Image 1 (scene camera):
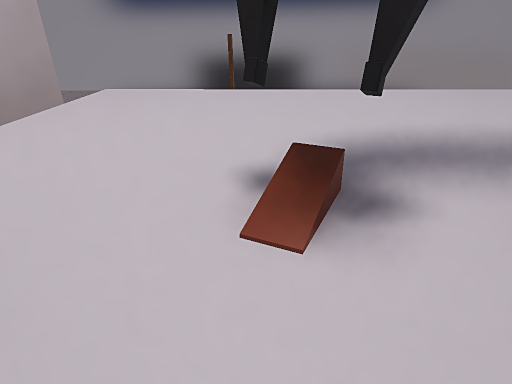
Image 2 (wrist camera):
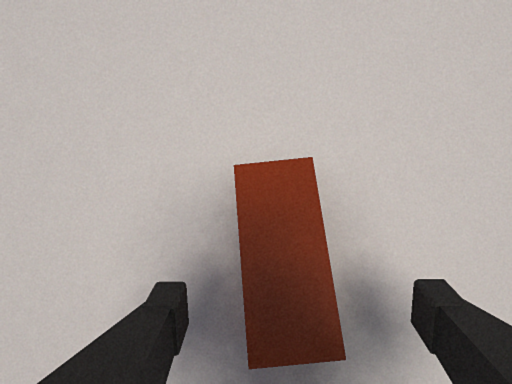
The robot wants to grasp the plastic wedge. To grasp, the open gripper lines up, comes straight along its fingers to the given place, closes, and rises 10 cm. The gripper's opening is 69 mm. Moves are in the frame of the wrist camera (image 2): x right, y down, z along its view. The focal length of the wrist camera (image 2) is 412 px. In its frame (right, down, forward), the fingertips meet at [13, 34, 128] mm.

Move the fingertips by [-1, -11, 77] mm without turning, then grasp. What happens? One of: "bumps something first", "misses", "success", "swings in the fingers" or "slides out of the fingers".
success

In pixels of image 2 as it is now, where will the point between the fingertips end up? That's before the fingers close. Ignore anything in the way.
[280, 238]

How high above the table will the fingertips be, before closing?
6 mm

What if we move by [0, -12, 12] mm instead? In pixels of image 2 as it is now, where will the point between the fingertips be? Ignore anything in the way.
[295, 257]
